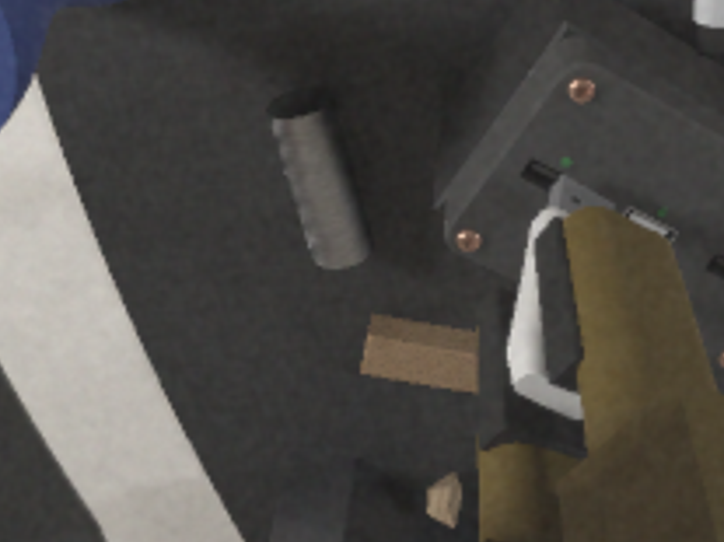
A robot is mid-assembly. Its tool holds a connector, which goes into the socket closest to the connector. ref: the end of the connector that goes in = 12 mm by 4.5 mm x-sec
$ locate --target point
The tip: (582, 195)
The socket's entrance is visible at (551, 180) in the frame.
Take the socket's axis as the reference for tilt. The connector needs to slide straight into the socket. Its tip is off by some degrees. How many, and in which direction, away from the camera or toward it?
4 degrees, toward the camera.
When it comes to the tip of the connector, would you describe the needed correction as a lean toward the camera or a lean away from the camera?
Away
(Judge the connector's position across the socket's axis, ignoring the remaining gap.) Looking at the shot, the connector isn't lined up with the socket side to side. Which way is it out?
Right
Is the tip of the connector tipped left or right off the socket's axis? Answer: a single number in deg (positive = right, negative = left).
11
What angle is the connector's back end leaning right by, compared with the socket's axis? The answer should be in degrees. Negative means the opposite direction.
-11
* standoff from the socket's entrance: 5.9 mm
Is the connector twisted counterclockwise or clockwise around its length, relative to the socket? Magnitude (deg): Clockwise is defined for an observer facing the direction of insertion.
0 degrees
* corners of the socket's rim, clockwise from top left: (531, 157), (583, 185), (569, 202), (518, 176)
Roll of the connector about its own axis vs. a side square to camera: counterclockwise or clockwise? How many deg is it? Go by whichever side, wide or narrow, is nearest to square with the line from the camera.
clockwise, 30 degrees
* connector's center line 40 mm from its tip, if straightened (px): (609, 337)
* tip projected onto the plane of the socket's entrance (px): (579, 179)
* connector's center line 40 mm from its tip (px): (563, 353)
